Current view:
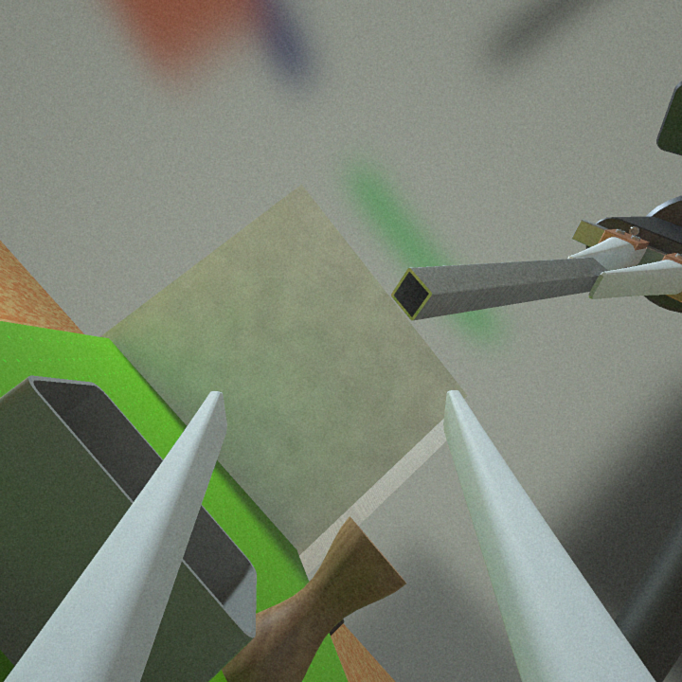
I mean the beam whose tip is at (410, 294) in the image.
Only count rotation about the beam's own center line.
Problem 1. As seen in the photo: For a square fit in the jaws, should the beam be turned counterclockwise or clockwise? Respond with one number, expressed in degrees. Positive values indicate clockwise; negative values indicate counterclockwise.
-15

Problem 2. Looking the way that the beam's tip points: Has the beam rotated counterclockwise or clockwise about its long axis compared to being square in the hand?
Counterclockwise

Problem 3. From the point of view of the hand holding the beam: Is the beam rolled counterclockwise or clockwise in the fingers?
Counterclockwise
